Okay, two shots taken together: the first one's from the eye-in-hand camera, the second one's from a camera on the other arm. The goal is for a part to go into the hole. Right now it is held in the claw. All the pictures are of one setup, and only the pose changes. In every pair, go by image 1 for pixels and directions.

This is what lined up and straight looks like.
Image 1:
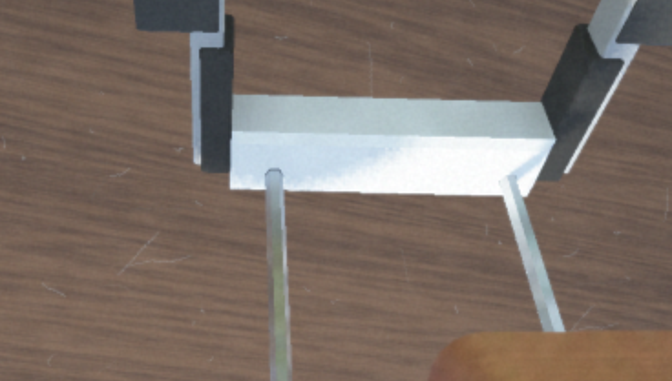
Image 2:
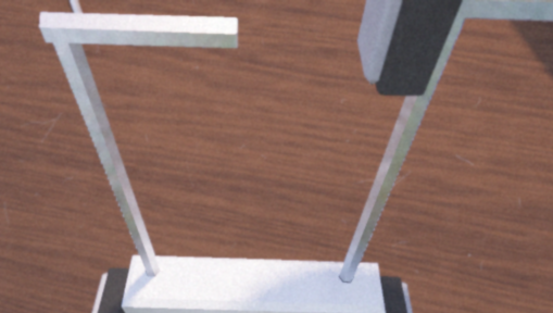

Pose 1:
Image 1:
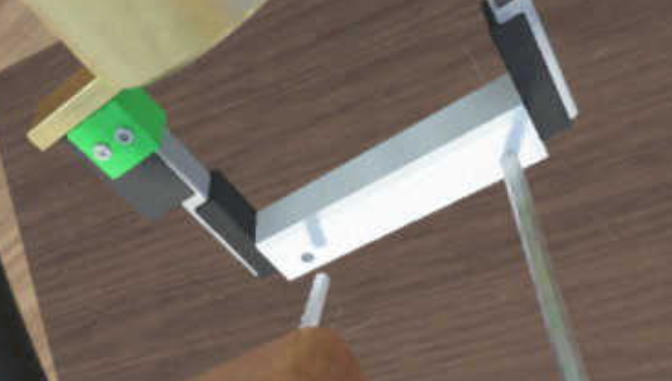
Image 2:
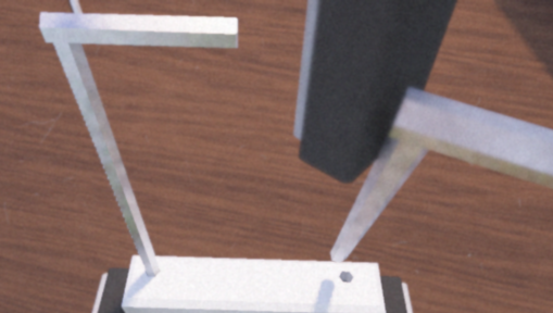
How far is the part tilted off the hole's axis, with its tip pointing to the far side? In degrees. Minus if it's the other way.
24
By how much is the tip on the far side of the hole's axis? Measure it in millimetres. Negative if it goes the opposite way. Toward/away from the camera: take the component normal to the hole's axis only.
-2.3
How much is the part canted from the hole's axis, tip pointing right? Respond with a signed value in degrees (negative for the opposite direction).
7
